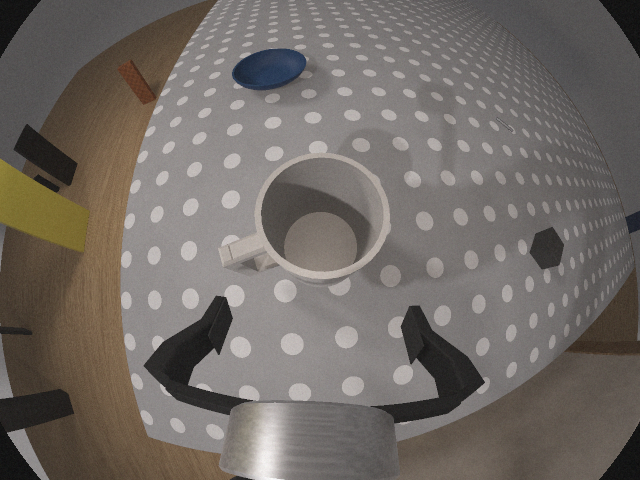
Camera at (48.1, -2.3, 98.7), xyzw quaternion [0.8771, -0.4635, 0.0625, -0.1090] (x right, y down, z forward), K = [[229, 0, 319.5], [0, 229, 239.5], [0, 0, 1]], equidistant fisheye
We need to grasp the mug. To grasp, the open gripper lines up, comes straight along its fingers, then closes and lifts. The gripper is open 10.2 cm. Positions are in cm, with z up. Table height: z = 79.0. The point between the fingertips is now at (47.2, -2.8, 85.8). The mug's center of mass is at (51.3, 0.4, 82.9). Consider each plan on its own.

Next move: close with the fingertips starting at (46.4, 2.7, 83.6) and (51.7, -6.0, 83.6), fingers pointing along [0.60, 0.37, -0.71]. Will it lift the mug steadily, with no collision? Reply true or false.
false

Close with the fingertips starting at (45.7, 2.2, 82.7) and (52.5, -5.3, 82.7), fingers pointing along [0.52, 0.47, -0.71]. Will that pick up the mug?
No.

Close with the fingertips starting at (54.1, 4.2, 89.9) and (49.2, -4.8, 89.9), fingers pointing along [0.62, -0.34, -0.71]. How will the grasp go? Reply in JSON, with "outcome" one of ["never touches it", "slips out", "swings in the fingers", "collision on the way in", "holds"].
{"outcome": "never touches it"}

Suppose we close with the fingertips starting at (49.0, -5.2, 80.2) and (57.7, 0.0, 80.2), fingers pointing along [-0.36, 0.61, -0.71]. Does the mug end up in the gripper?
No.

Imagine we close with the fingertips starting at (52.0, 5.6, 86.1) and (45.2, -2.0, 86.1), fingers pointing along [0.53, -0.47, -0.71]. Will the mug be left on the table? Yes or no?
No

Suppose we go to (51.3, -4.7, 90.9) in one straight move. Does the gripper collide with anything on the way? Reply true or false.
false

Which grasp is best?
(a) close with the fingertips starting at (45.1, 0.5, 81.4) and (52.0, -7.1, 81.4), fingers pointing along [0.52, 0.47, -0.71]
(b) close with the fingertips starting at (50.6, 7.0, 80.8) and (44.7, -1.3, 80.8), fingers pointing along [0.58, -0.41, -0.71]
(b)

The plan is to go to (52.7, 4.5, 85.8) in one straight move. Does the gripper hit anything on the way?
Yes
